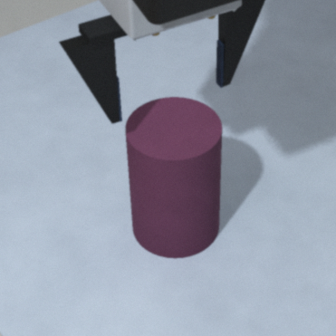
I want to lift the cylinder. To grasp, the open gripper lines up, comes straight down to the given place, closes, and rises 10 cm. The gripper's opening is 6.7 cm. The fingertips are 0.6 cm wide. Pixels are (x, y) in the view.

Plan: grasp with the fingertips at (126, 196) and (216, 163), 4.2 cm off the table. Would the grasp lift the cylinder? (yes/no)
yes
